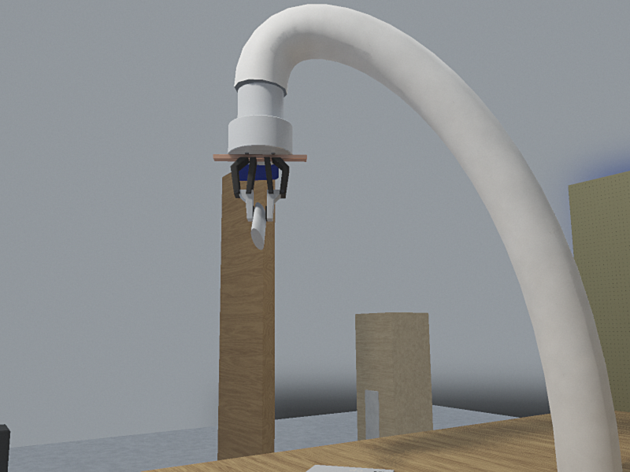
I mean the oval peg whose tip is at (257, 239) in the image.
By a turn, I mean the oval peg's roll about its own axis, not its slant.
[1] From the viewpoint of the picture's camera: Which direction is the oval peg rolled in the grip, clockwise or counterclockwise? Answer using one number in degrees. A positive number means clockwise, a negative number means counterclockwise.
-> -20
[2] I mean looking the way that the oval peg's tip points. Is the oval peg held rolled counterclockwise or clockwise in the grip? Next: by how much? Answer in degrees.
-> 20° clockwise
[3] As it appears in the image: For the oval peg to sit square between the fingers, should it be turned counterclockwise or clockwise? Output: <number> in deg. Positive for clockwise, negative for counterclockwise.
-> +20
